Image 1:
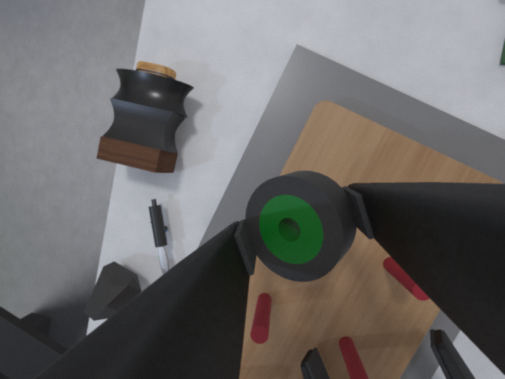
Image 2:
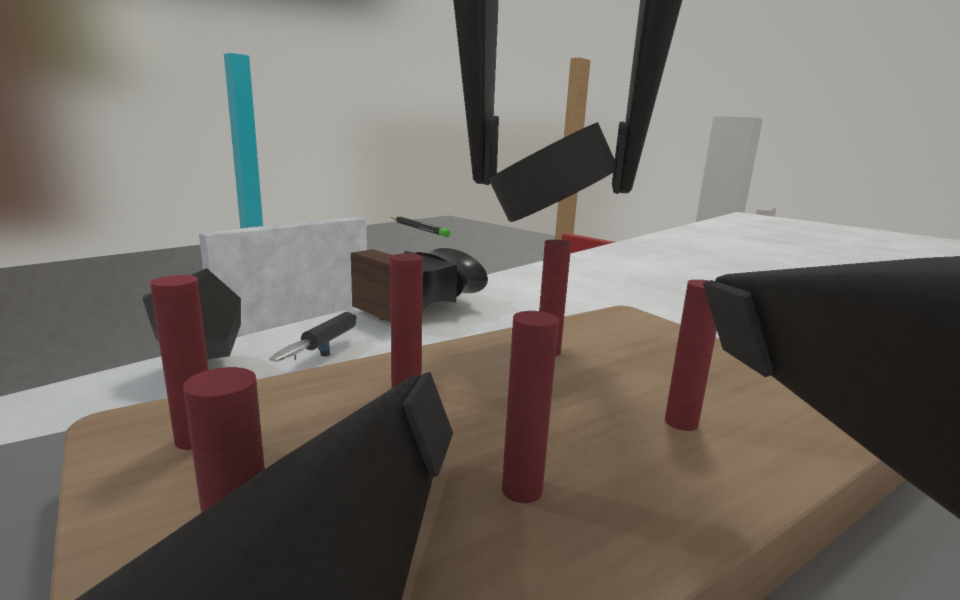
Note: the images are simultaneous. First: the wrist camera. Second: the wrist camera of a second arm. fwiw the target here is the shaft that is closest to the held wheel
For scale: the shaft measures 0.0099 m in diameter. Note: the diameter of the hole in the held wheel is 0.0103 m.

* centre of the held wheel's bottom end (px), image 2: (562, 196)
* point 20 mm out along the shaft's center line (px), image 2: (563, 187)
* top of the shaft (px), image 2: (558, 242)
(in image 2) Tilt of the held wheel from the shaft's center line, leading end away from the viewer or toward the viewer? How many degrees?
3 degrees toward
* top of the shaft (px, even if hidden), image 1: (312, 234)
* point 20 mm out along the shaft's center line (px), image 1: (316, 243)
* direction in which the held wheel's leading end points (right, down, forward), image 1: [0.57, -0.18, 0.80]
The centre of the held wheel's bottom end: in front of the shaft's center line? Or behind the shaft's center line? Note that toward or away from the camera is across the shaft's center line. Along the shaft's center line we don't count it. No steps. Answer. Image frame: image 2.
behind
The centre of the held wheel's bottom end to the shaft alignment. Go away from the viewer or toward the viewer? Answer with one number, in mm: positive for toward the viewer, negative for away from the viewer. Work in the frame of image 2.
11.5
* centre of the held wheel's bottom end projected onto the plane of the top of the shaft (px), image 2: (559, 236)
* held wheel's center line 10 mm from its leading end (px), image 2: (551, 172)
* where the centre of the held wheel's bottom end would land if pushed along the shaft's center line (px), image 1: (304, 213)
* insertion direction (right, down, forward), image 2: [-0.05, 0.95, 0.31]
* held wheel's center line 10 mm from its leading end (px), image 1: (298, 224)
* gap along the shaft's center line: 15.6 mm
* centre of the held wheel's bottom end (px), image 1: (307, 218)
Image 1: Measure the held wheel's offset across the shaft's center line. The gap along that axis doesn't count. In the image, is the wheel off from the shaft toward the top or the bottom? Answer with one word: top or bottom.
top
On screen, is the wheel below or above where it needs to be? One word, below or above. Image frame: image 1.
above
